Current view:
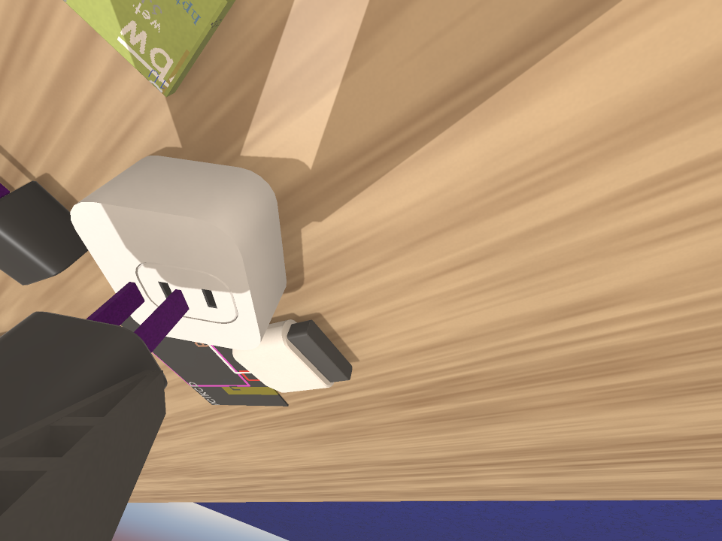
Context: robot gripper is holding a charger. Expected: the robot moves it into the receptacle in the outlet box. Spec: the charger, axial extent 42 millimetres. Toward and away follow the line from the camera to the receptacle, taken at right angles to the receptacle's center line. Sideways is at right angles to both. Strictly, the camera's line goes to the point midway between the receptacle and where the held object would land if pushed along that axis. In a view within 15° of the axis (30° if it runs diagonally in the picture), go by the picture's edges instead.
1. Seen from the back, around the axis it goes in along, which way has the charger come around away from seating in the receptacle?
Counterclockwise
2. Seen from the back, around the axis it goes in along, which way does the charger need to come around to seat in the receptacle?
Clockwise
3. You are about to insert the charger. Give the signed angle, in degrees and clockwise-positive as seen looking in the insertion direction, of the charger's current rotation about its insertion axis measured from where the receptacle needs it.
-5°
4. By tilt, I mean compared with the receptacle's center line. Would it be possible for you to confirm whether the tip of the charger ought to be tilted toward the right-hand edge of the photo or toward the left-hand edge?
It ought to be tilted toward the left-hand edge.
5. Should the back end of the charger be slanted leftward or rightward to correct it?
It should be slanted rightward.
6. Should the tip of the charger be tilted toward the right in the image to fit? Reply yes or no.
no
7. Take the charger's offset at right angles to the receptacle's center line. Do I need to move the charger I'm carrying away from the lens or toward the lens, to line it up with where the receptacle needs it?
I need to move it away from the lens.
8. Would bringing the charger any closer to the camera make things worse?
Yes
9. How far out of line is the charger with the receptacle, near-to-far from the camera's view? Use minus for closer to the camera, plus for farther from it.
-7.5 mm
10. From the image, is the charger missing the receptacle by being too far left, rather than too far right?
Yes
